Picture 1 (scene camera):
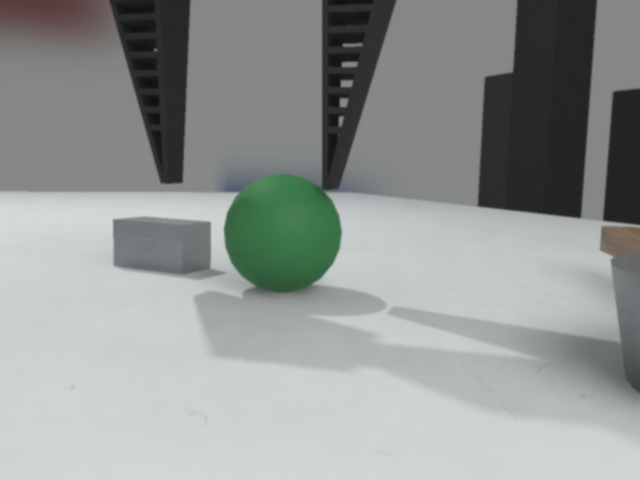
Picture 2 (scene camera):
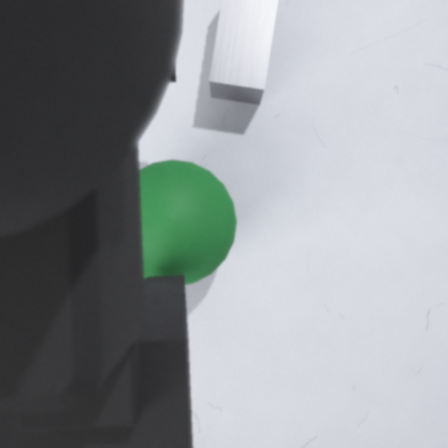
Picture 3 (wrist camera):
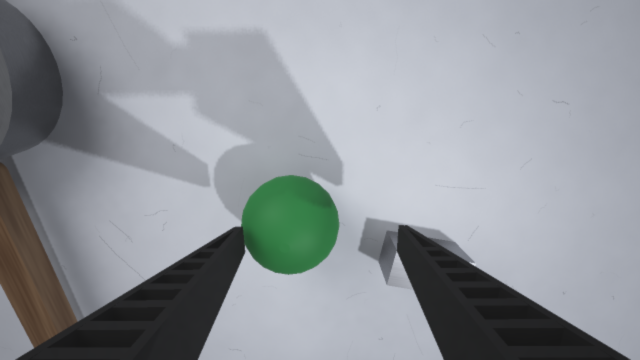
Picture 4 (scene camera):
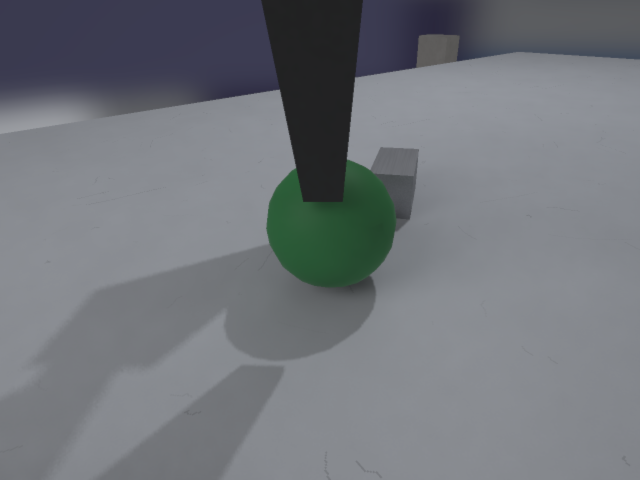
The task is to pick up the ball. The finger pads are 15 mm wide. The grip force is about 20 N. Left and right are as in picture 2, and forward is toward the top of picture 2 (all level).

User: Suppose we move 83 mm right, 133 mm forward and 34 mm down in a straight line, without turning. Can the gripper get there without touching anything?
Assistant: No.
